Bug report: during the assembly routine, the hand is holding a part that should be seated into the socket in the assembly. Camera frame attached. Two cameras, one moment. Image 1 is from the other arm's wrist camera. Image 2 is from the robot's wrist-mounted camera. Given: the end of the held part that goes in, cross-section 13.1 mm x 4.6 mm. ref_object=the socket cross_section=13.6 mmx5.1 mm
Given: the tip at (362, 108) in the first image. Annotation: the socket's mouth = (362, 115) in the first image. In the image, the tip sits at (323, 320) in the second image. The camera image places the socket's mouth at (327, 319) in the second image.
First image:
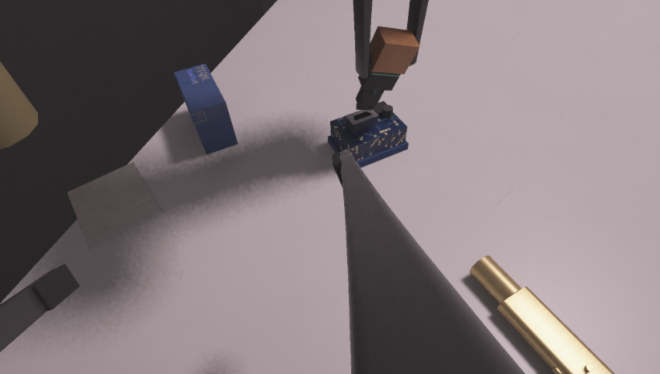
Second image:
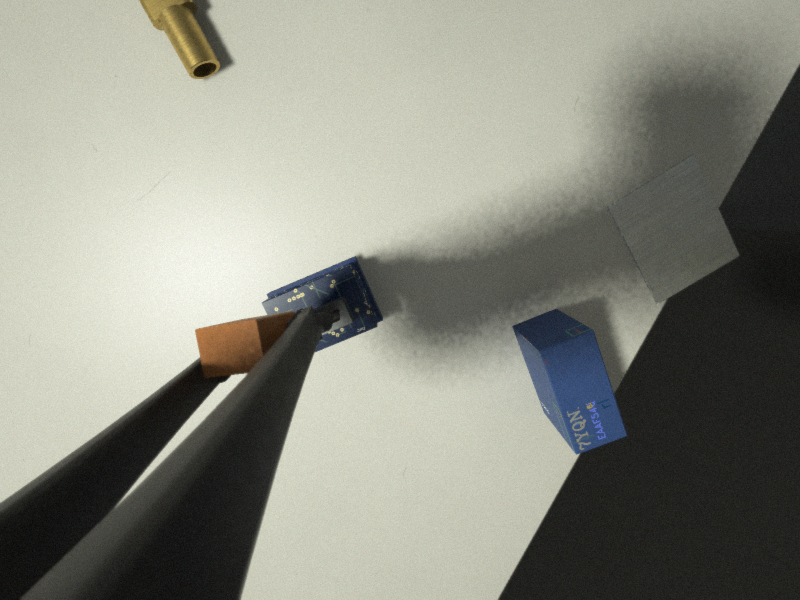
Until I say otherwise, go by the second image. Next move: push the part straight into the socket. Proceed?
No. Swing the part's tail end 19° right and 6° toward the bottom of the picture, pivoting on its tip. Roll it 11° counterclockwise, as seen from its tail end. Move the part 1.6 mm toward the bottom of the picture. Then push it straight in.
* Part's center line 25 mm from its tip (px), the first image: (377, 78)
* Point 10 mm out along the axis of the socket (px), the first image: (362, 103)
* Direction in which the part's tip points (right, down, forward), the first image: [-0.29, 0.56, 0.78]
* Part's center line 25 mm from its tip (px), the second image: (289, 331)
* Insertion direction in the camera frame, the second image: [-0.02, -0.21, 0.98]
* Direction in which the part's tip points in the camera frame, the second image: [0.30, -0.10, 0.95]
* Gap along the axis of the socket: 7.5 mm
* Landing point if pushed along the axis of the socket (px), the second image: (326, 316)
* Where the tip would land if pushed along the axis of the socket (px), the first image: (362, 117)
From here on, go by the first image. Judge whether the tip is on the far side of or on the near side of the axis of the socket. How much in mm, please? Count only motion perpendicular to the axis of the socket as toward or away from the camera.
1.5 mm to the near side
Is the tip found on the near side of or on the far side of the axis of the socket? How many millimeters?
1.5 mm to the near side
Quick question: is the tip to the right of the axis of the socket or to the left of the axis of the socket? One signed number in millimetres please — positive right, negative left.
+0.5
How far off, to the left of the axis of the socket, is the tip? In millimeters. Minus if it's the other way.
-0.5
